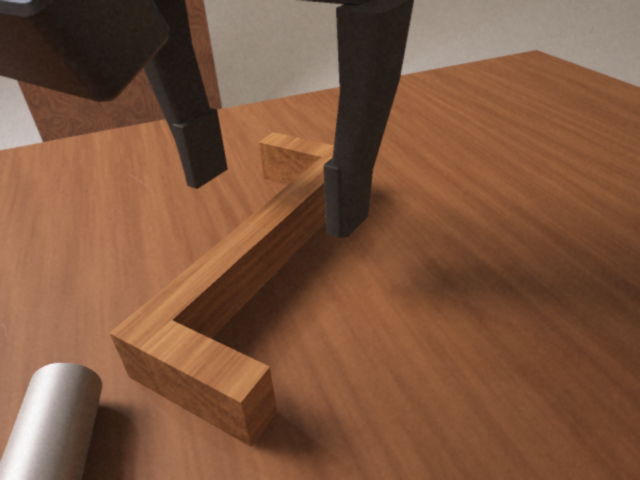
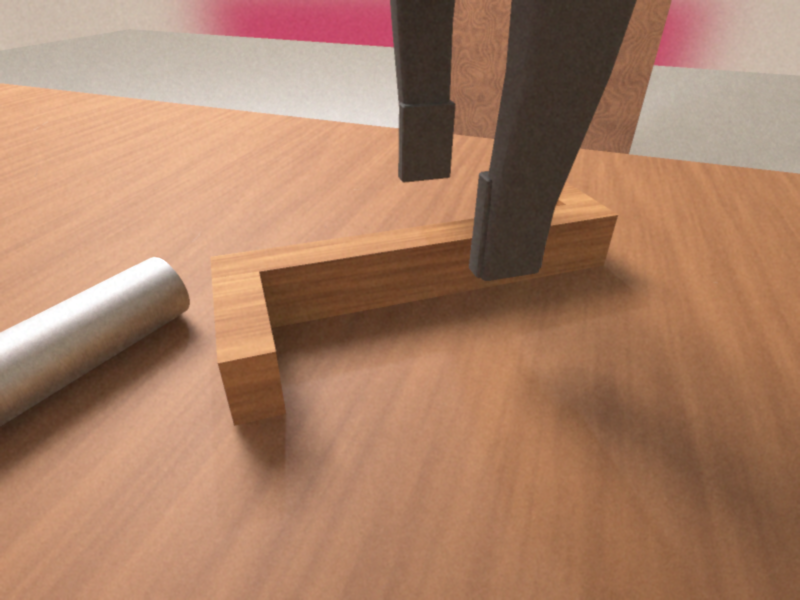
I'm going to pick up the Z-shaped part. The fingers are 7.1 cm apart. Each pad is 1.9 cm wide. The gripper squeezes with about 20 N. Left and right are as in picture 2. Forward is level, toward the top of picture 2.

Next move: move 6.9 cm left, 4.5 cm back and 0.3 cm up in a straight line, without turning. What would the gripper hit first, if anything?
Nothing
